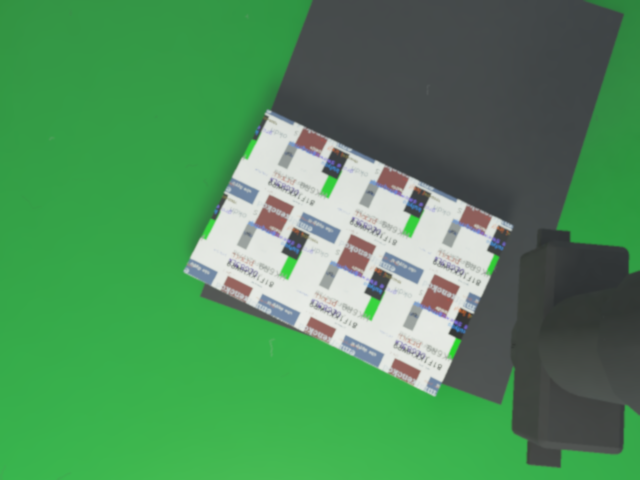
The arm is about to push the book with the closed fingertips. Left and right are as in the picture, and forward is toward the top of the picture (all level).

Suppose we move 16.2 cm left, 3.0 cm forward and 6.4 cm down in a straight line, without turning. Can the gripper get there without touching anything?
Yes.
